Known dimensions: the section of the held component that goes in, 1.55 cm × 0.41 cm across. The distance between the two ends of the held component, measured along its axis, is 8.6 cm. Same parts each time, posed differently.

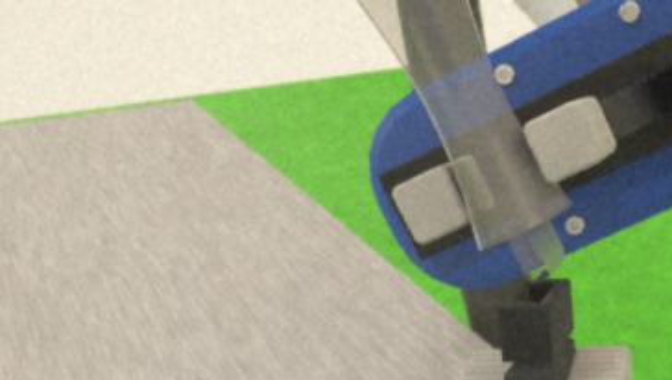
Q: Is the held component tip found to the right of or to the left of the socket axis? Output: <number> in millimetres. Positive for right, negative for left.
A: 2.1

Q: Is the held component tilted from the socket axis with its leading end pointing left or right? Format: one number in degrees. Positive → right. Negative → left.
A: 21.3

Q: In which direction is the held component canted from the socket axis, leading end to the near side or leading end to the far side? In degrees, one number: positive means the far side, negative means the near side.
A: -5.2

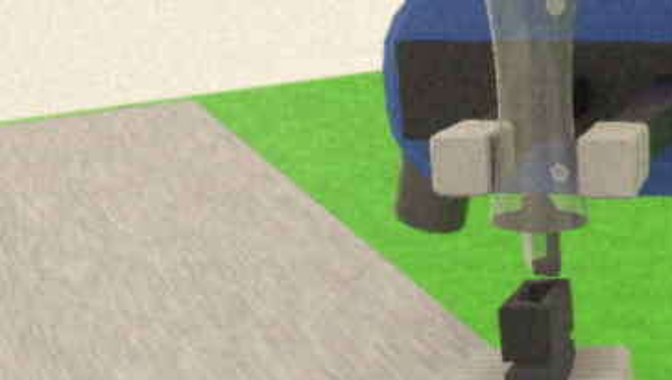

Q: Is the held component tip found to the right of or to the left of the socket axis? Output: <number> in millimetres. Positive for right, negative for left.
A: 1.1

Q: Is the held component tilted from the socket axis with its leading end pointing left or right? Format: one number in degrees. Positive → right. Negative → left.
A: -2.5

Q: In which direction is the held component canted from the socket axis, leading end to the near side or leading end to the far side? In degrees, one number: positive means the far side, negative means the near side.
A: 3.0

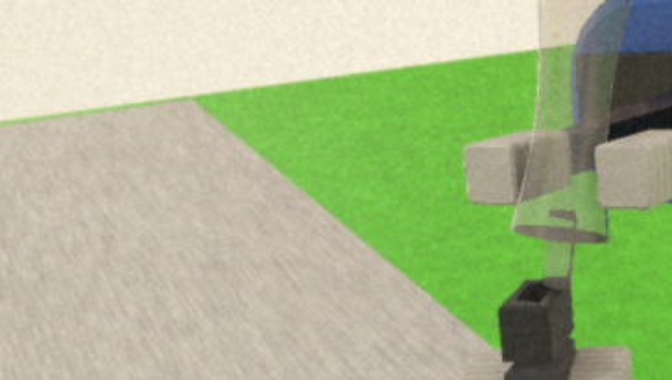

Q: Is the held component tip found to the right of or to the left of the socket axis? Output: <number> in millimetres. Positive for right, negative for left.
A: 3.2

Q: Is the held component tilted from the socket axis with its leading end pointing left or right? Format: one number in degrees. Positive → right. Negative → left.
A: -9.9

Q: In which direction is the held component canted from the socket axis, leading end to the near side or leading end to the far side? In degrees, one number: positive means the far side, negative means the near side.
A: -2.0

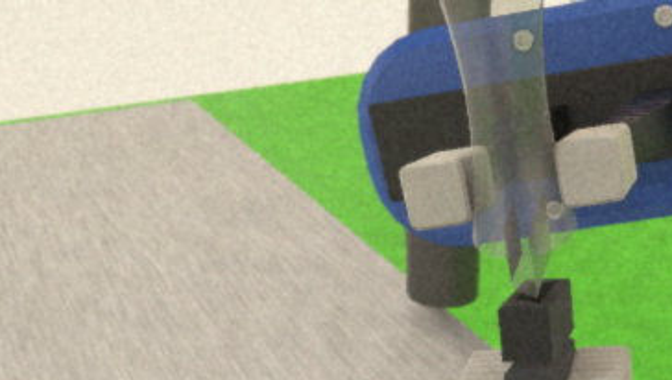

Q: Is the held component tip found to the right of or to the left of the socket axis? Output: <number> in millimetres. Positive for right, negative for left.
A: -0.4

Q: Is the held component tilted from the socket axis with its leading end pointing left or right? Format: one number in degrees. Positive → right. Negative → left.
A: 2.9

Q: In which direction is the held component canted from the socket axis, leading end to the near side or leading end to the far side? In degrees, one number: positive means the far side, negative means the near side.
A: 14.0

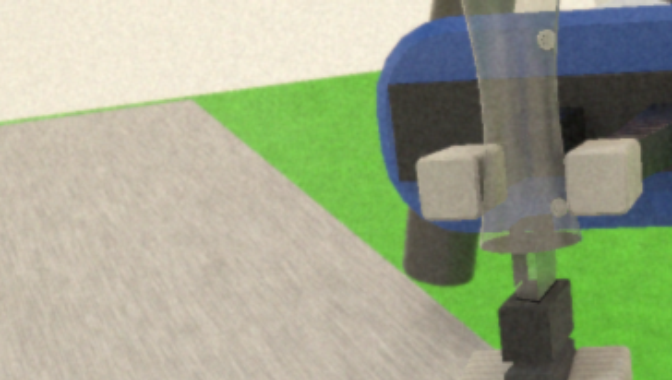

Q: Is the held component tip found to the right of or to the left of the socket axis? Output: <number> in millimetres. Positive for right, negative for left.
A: 0.0

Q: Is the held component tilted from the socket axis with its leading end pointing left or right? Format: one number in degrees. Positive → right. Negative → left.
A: 0.0

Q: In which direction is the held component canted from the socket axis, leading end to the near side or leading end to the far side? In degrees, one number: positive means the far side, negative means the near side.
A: 0.0

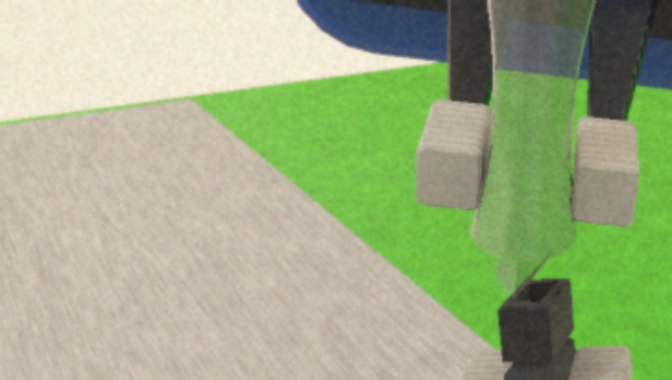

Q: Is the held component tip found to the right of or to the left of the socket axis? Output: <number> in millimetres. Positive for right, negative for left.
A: -2.0

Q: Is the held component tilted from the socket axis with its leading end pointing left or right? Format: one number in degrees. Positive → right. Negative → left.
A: -8.2

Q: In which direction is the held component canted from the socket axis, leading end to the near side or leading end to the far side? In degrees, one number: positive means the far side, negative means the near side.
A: 18.4

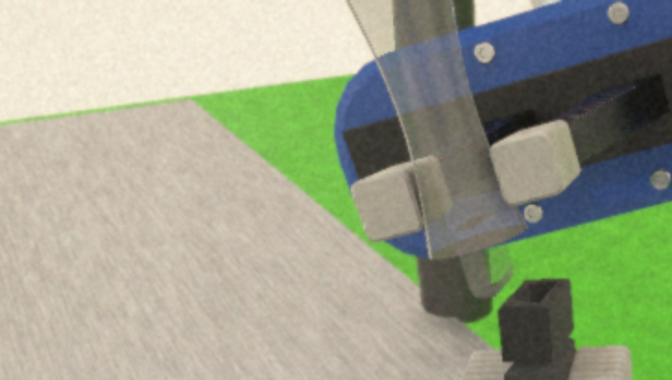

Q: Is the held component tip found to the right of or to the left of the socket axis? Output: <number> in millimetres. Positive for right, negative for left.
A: -6.3

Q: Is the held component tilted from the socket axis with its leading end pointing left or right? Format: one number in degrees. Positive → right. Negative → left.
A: 12.1

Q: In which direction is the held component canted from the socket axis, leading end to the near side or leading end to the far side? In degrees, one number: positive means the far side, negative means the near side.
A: -1.8
